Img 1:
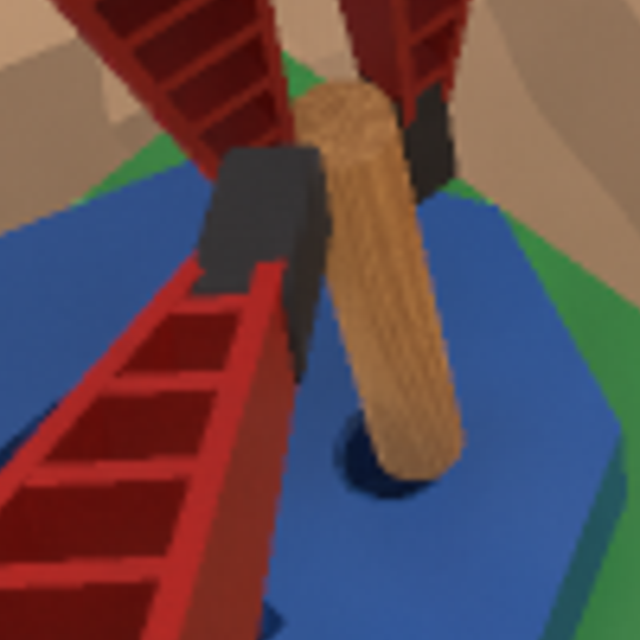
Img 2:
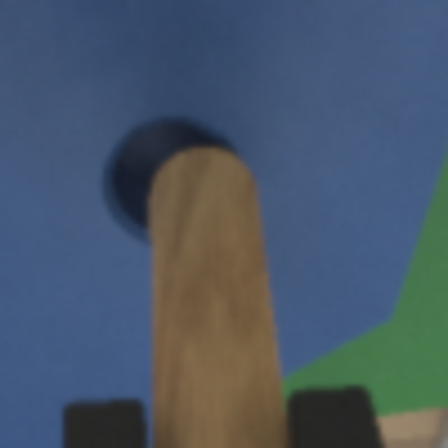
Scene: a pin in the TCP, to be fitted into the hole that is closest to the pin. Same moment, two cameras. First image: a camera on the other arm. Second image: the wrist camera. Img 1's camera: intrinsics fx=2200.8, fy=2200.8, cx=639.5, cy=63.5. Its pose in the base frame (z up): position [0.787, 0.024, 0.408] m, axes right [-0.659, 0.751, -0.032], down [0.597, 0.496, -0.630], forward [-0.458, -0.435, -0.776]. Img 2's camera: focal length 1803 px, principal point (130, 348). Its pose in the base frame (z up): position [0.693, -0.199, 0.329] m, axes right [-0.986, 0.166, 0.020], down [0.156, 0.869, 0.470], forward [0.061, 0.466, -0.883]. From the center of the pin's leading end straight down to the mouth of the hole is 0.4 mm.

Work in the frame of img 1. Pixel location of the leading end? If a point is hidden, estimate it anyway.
(419, 440)

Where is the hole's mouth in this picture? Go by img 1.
(392, 449)

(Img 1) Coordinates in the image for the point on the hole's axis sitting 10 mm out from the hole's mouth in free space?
(383, 414)

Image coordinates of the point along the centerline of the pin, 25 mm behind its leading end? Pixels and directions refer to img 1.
(398, 355)

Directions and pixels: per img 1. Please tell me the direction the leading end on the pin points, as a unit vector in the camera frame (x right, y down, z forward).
[0.04, 0.60, 0.80]

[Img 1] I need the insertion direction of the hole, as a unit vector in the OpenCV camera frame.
[0.03, 0.63, 0.78]

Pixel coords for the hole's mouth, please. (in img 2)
(173, 183)

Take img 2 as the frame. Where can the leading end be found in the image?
(204, 196)

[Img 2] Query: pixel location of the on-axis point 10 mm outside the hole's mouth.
(176, 217)

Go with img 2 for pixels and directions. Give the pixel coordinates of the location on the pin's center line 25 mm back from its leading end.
(210, 293)

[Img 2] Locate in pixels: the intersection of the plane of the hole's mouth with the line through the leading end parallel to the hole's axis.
(203, 195)

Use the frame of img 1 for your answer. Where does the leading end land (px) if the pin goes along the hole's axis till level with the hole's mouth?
(419, 442)

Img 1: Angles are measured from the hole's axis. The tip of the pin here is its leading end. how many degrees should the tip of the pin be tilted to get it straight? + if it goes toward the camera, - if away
+2°

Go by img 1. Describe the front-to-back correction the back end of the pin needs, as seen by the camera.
Leaning away from the camera
